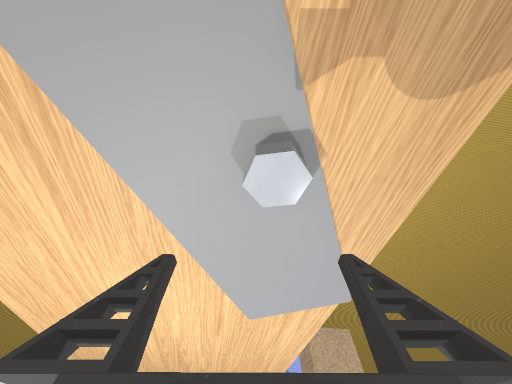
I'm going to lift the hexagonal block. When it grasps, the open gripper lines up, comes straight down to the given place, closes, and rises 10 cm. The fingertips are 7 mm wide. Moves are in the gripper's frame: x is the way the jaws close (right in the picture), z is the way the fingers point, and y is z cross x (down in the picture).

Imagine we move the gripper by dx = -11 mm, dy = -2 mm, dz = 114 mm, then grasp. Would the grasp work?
No
